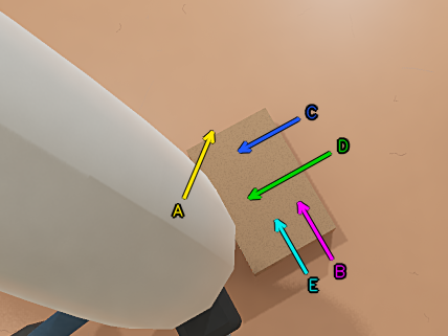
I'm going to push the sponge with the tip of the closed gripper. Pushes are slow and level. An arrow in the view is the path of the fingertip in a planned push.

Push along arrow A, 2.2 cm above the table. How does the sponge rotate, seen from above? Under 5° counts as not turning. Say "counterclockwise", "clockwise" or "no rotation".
clockwise
